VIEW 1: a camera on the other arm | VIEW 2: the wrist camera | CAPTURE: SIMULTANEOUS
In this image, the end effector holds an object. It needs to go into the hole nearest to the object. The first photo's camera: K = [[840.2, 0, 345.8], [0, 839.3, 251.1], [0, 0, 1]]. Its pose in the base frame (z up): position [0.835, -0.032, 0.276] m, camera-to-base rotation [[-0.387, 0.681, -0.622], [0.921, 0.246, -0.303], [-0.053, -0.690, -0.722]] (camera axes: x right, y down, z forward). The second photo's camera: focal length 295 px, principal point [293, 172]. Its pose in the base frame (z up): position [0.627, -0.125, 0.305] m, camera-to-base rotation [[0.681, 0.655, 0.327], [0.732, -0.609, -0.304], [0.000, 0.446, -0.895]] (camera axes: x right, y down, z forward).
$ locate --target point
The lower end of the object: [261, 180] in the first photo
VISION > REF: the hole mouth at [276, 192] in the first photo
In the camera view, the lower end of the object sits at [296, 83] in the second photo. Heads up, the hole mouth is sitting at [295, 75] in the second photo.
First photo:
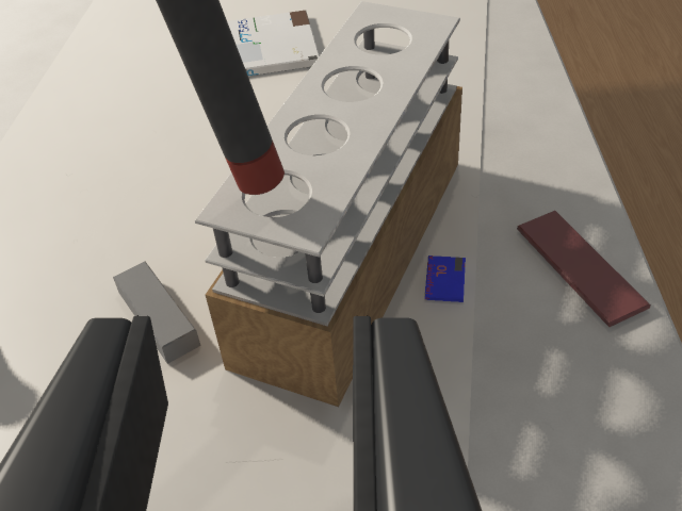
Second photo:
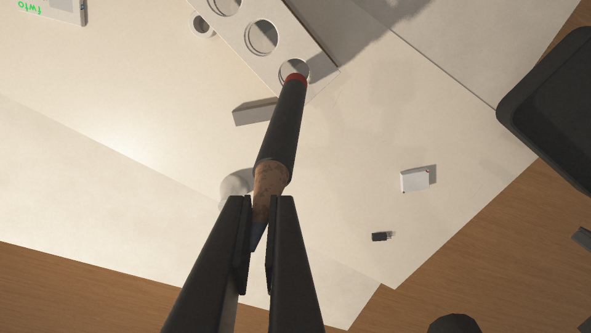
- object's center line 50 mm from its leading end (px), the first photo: [209, 53]
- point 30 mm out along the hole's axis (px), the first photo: [266, 122]
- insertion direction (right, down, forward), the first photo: [0.05, 0.69, 0.72]
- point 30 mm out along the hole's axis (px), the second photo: [295, 82]
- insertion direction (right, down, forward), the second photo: [0.00, -0.45, 0.89]
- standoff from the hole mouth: 8 mm
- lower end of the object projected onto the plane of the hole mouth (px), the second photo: [295, 81]
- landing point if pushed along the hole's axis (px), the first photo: [264, 198]
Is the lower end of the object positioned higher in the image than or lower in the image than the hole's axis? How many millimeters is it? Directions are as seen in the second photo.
lower, 5 mm
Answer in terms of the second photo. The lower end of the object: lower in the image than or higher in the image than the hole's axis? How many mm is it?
lower, 5 mm
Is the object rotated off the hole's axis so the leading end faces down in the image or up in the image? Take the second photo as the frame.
up
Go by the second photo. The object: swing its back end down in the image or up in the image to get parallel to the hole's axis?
up
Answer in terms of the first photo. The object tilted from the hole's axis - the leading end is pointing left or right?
right
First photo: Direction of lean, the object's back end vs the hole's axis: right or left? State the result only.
left
